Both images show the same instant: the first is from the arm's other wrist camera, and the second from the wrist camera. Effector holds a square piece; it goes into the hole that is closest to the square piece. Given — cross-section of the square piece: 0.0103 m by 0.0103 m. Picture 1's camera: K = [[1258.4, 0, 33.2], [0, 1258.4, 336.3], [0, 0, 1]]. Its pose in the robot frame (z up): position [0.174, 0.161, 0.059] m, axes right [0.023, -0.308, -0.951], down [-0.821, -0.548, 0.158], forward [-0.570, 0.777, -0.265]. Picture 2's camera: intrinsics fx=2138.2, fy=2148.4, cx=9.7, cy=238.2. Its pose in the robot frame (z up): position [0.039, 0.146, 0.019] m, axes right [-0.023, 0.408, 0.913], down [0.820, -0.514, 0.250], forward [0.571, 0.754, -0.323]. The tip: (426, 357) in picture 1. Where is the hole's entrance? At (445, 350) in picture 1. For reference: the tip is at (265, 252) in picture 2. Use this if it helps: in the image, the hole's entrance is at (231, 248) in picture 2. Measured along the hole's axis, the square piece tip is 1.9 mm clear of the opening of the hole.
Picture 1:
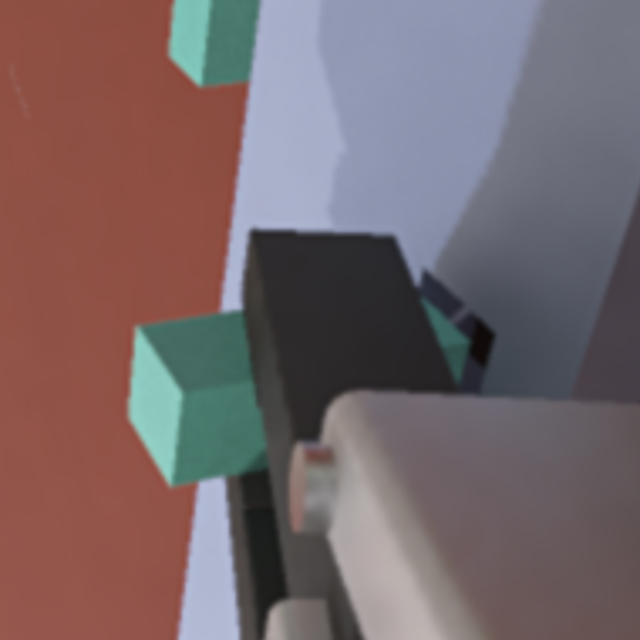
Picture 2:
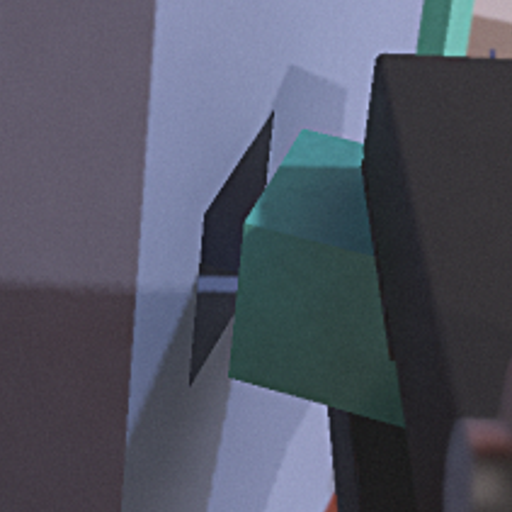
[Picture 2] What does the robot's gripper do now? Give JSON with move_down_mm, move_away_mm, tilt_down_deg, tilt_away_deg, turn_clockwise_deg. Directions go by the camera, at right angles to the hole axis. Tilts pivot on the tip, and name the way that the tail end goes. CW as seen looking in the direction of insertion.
{"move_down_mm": 0.3, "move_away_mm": 0.2, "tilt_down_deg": 0, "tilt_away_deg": -1, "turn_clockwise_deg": 0}
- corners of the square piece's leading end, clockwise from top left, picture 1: (408, 282), (469, 342), (445, 433), (387, 370)
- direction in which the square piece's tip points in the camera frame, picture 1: [0.95, -0.15, 0.26]
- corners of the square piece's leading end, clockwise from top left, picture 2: (302, 128), (284, 278), (227, 377), (244, 222)
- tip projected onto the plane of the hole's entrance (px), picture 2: (232, 243)
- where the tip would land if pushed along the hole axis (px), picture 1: (444, 353)
